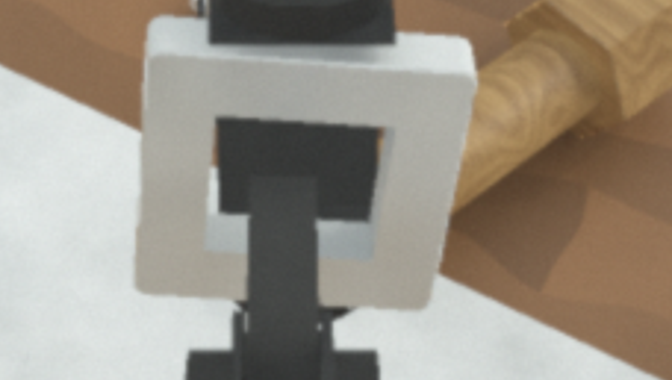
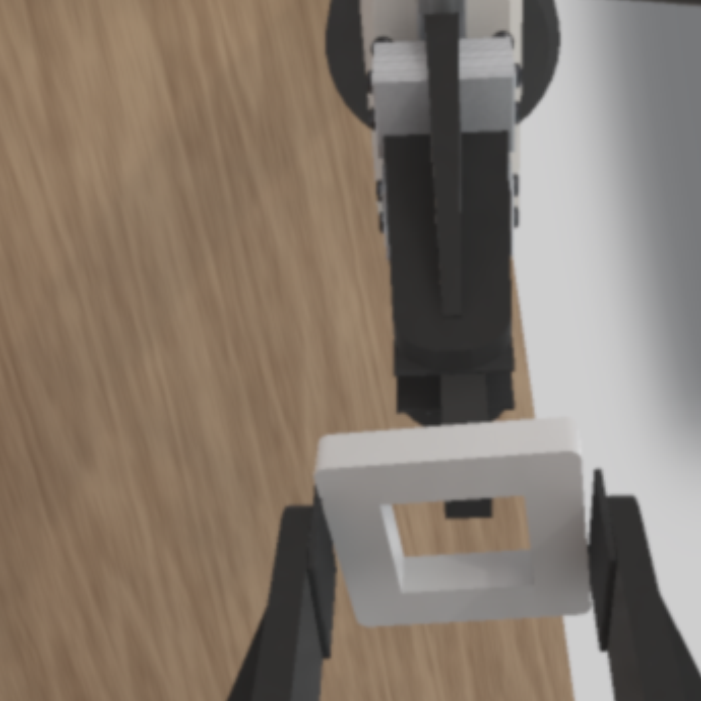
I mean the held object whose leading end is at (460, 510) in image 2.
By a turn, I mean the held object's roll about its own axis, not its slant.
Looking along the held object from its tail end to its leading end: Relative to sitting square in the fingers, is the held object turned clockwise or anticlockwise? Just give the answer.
anticlockwise
